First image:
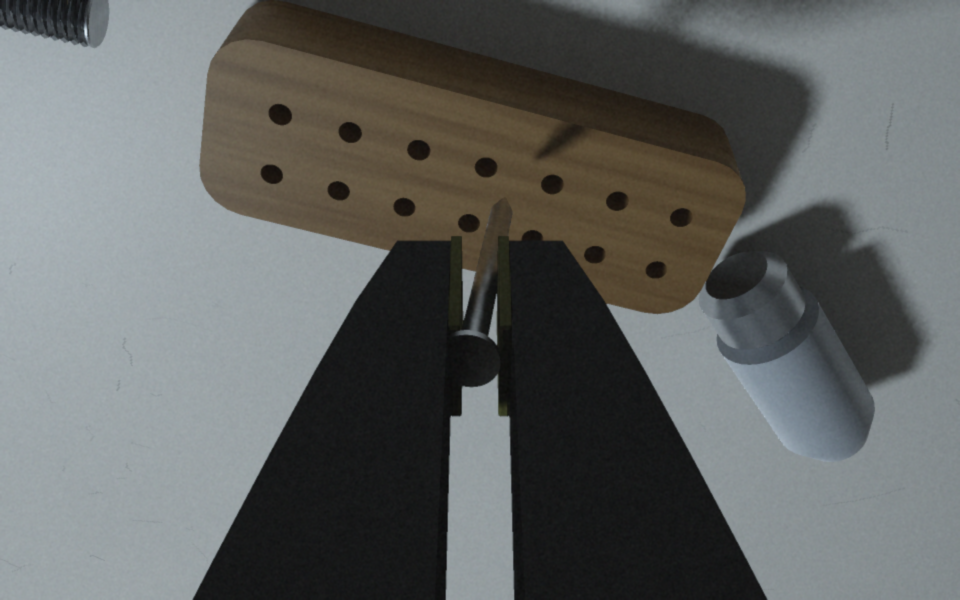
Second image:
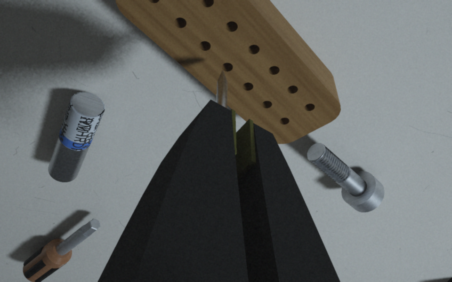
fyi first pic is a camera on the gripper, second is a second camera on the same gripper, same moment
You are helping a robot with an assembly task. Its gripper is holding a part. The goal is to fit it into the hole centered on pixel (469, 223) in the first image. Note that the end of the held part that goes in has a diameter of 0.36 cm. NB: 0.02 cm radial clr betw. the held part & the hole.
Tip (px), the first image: (504, 198)
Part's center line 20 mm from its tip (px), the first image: (491, 255)
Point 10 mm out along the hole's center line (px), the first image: (465, 255)
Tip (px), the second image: (222, 70)
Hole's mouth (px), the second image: (253, 49)
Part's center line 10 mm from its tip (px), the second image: (221, 93)
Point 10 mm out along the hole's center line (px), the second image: (254, 68)
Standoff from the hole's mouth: 6 mm
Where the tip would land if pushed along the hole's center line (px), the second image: (222, 59)
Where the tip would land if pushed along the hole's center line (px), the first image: (505, 178)
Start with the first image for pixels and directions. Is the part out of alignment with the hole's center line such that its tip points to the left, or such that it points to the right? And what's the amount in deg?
4° right
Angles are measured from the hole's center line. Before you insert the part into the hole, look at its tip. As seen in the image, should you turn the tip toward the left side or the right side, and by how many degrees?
The left side, 4 degrees
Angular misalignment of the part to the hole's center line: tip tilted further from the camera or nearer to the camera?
Further
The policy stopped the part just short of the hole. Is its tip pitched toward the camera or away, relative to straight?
Its tip is pitched away from the camera.
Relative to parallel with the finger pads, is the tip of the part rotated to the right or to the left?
Right
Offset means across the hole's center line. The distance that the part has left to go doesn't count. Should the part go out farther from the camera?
Yes
